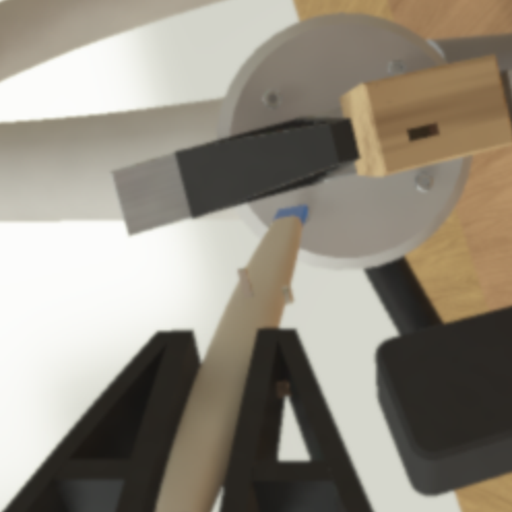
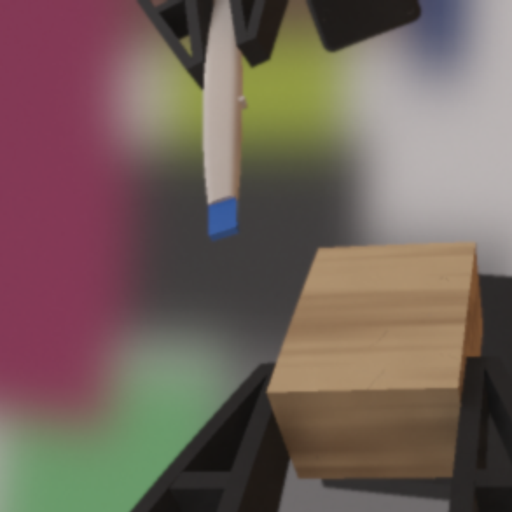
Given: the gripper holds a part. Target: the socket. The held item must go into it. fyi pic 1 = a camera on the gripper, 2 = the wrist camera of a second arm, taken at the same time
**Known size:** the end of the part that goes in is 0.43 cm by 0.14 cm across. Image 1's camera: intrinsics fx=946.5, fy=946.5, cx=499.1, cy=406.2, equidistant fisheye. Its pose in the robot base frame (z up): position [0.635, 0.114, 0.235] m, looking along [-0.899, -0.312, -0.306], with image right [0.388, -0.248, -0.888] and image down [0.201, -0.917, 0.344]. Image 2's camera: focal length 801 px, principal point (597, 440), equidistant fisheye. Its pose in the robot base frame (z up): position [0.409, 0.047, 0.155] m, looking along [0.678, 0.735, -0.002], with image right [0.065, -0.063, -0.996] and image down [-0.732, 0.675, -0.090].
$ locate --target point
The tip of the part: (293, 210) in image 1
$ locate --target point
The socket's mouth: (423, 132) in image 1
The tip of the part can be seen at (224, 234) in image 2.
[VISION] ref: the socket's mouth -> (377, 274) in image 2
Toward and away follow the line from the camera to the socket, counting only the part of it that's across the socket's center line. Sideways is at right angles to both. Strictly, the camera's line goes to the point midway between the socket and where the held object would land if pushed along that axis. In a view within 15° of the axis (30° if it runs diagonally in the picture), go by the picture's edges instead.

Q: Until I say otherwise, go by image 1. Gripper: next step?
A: Swing the part's rear end 12° to the right and 17° toward the top of the picture, pivoting on its tip. Twist it 3° anticlockwise, as seen from its rear end. Move the part 0.0204 m to the right and 0.0115 m toward the top of the picture. Then push it straight in.

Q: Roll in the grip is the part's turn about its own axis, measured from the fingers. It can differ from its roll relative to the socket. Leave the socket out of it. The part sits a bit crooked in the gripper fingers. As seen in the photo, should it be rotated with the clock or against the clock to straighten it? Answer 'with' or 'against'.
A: with

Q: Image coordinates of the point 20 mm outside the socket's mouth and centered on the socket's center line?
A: (454, 126)

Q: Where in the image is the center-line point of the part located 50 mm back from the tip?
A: (227, 382)

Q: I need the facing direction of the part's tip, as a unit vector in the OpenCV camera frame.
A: [-0.06, -0.53, 0.85]

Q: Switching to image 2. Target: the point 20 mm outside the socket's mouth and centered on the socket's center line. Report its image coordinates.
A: (398, 201)

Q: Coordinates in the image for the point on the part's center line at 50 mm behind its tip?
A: (224, 50)

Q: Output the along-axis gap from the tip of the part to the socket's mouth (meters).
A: 0.0030 m

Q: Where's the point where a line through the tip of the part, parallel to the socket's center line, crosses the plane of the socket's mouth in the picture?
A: (217, 245)

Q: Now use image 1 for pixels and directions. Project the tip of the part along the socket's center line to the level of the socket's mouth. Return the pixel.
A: (291, 210)

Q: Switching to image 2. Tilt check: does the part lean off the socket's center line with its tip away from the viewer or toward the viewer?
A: away

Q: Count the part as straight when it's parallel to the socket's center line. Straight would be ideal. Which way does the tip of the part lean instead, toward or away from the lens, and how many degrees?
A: Away from the lens, 4°
